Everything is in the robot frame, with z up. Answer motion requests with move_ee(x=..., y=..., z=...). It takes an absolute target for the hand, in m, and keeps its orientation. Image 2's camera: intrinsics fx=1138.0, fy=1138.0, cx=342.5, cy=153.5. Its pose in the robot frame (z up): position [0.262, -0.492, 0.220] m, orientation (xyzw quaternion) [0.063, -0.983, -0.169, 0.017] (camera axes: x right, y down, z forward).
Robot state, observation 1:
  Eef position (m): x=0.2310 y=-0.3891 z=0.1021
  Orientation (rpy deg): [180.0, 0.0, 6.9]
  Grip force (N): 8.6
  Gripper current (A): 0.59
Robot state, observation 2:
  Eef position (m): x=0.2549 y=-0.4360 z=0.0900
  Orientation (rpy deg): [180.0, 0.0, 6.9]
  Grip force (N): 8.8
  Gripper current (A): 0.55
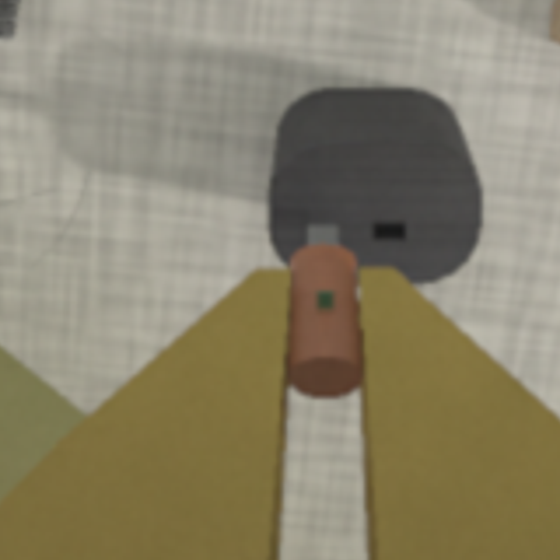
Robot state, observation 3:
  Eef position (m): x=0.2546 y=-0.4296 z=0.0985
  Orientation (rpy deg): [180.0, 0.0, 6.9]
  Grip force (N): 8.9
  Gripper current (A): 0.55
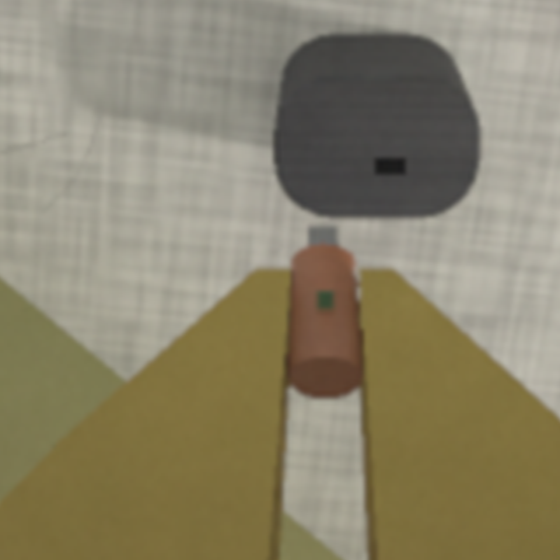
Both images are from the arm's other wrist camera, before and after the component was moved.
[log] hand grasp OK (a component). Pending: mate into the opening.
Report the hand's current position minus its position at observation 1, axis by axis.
x=0.0236 y=-0.0405 z=-0.0036
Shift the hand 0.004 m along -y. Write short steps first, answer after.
Now at x=0.2546 y=-0.4296 z=0.0985
Move by x=0.0000 y=-0.0040 z=0.0000
x: 0.2546 + 0.0000 = 0.2546
y: -0.4296 - 0.0040 = -0.4336
z: 0.0985 + 0.0000 = 0.0985
Answer: move_ee(x=0.2546, y=-0.4336, z=0.0985)
